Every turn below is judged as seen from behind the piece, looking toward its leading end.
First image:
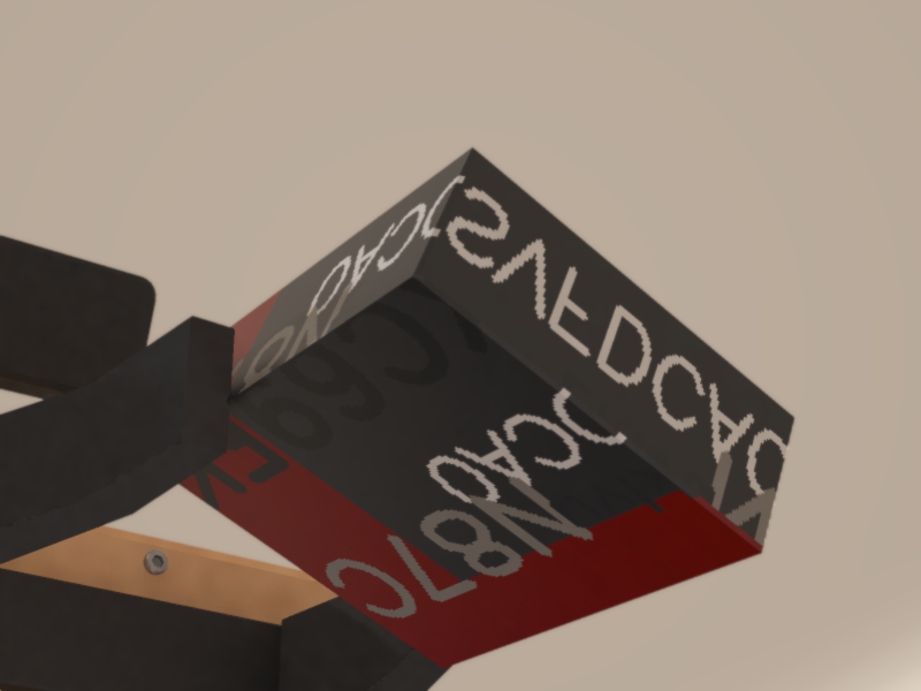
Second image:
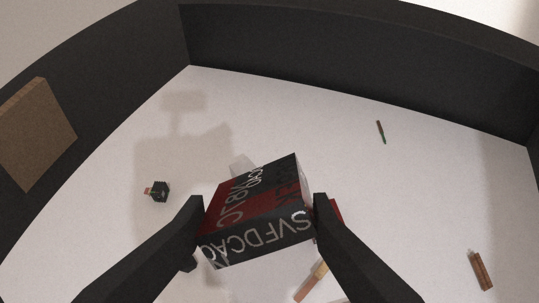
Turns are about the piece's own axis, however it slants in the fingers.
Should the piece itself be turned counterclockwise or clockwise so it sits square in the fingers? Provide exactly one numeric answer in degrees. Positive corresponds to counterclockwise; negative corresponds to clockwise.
-22
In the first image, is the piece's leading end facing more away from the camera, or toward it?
Toward
